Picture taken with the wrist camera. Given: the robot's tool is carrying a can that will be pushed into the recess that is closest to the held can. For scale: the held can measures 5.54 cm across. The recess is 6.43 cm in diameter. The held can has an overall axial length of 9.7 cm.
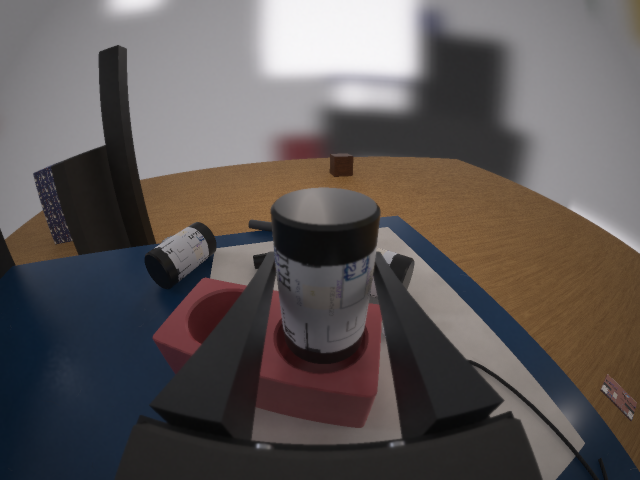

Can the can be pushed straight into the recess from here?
Yes. It's lined up and straight, so push it straight in.
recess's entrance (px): (321, 334)
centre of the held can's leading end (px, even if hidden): (323, 333)
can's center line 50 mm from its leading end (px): (324, 278)
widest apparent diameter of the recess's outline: 90 px
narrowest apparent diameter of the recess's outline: 67 px
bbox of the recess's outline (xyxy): [276, 304, 365, 371]
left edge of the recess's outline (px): (276, 333)
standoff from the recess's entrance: 0.001 m
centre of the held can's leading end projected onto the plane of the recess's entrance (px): (323, 335)
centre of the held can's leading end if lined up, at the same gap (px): (321, 333)
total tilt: 0.1°
